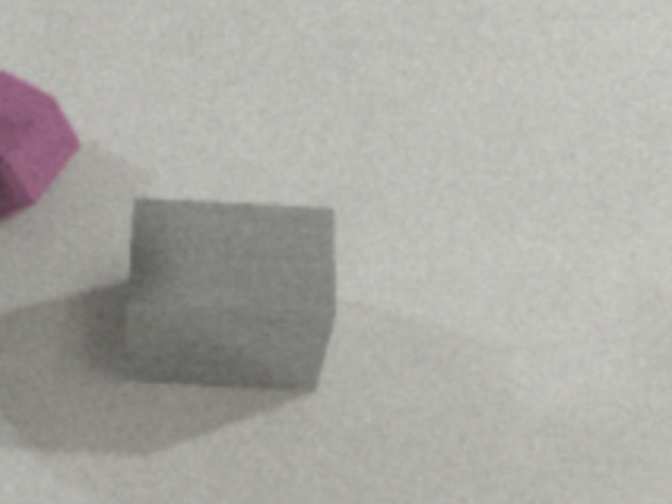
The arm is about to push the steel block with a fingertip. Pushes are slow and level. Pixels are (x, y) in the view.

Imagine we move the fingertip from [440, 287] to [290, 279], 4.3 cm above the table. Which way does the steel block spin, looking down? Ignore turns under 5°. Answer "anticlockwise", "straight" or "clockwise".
straight
